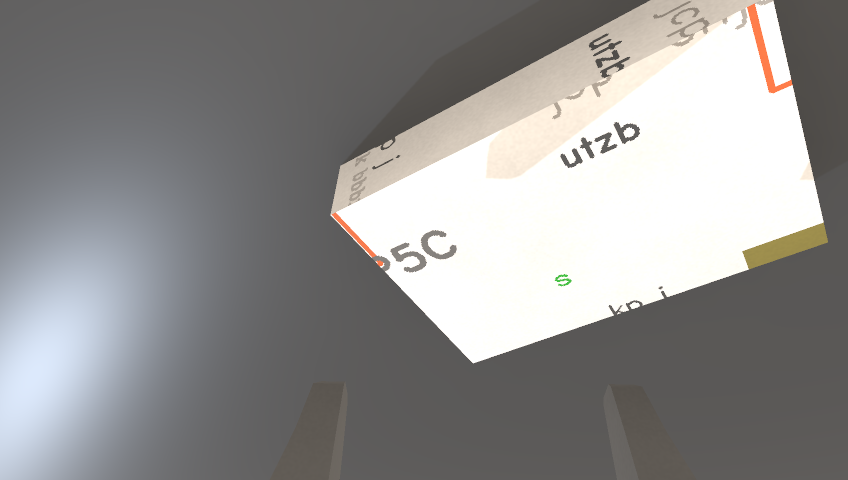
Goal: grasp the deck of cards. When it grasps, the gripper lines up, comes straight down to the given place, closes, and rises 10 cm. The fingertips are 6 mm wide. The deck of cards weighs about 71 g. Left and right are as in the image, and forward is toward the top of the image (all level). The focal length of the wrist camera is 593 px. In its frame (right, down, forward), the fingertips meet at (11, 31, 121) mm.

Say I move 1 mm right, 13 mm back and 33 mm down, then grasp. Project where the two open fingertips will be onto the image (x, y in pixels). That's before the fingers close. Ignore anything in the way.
(368, 304) and (572, 306)

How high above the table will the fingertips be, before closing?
9 mm

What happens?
A finger hits the deck of cards on the way in.
